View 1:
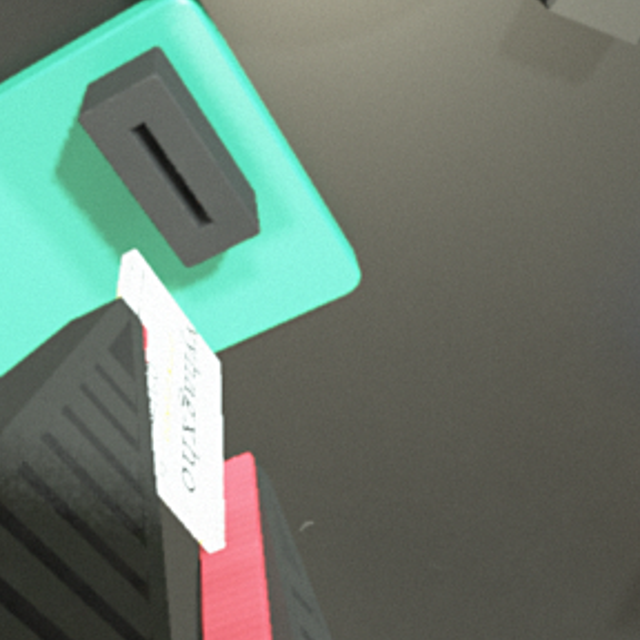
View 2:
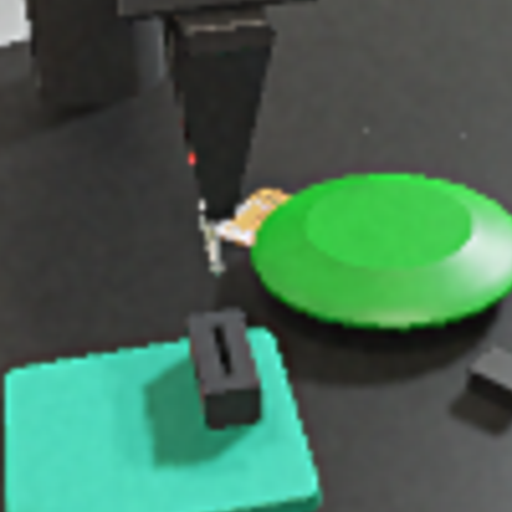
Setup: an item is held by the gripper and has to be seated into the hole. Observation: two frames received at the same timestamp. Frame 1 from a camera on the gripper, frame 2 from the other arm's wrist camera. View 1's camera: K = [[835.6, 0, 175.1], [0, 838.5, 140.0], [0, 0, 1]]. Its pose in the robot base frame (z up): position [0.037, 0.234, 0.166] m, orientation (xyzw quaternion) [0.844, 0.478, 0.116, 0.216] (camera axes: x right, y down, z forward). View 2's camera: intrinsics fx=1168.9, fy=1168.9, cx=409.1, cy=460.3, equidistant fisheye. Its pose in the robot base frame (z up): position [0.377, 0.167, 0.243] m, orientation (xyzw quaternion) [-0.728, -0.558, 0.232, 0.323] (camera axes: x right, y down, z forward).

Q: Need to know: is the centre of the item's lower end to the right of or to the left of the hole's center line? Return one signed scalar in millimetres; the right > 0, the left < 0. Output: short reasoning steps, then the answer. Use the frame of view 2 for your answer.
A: Leading end at [212, 250], hole at [222, 349]
Gap along the axis ≈ 35.4 mm
Pushed straight in, it lands at [222, 352]
Its miss has a component of 0.8 px to the left
Scale that way ≈ 3.4 px/mm
Offset = 0.8 / 3.4 = 0.2 mm
Answer: -0.2
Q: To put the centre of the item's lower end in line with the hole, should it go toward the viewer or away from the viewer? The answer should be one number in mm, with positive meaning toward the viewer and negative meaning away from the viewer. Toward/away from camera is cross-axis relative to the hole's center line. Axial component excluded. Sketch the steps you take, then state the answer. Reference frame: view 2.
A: View 2: leading end at [212, 250], hole at [222, 349]
View 1: leading end at [172, 310], hole at [172, 178]
Let g be the gap along the axis, d the offset away from view 2's camera, and s the offset to the right in view 2
s ≈ -0.2 mm
In view 2 it looks 27.2 mm out along the axis: 0.79 g + 0.61 d = 27.2
In view 1 it looks 19.5 mm out along the axis: 0.51 g - 0.76 d - 0.39 s = 19.5
Solving: g = 35.7 mm, d = -1.6 mm
Answer: -1.6
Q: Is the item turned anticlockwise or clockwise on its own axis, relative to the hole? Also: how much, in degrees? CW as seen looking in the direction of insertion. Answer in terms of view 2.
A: 0°
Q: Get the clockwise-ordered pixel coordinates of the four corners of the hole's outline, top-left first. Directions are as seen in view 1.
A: [129, 130], [143, 122], [213, 223], [199, 230]
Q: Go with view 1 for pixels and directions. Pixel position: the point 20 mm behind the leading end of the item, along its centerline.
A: [167, 410]
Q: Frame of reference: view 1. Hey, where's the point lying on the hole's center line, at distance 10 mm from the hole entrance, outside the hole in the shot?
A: [172, 208]
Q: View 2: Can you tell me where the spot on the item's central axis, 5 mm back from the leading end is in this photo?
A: [210, 235]
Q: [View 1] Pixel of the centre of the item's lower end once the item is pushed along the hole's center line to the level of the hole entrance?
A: [175, 185]
